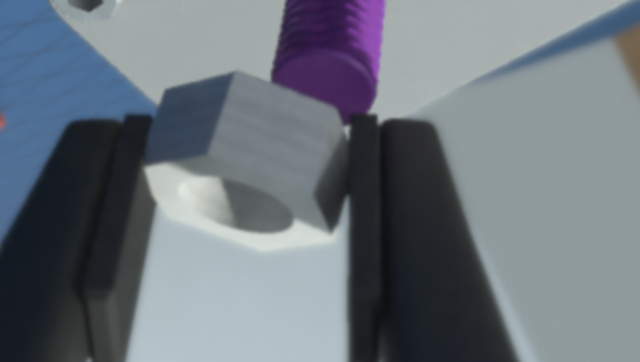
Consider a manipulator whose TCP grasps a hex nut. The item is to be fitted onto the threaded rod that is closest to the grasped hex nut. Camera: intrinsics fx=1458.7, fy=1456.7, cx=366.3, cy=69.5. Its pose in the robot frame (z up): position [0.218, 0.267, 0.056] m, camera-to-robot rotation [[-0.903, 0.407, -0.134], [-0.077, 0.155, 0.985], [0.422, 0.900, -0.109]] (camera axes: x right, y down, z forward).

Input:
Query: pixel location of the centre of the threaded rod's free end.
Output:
[322, 92]
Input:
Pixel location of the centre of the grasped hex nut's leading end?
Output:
[262, 122]
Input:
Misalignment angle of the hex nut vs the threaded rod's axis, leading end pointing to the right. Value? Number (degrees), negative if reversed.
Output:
7
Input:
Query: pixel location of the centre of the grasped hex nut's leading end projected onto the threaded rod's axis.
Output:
[319, 115]
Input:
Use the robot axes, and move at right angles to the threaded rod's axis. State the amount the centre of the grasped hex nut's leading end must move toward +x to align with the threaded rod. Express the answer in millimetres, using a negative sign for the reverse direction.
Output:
-4
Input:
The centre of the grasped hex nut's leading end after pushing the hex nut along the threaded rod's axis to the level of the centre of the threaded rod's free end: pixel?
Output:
[267, 99]
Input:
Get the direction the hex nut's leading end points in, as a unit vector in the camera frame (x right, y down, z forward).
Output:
[0.24, -0.84, 0.49]
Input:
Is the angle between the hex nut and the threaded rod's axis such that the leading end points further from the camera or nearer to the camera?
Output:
nearer
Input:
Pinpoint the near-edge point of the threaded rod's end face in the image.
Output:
[329, 53]
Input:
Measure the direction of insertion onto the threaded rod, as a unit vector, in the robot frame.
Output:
[-0.44, 0.64, -0.64]
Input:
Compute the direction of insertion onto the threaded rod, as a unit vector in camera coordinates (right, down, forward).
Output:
[0.08, -0.65, 0.75]
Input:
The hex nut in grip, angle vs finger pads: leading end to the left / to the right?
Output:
right
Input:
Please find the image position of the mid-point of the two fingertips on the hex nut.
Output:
[253, 150]
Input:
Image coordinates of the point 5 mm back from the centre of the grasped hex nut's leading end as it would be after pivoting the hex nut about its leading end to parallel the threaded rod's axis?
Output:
[253, 171]
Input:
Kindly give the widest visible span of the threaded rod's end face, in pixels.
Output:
105
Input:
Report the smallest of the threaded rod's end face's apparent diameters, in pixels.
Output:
78
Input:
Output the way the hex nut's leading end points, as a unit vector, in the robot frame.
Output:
[-0.62, 0.33, -0.71]
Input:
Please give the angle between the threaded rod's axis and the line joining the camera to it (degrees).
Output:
42
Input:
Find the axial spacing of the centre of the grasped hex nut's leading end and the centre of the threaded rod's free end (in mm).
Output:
2
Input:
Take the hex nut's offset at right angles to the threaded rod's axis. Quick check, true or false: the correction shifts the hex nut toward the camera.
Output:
True
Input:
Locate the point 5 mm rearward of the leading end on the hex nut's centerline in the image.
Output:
[243, 183]
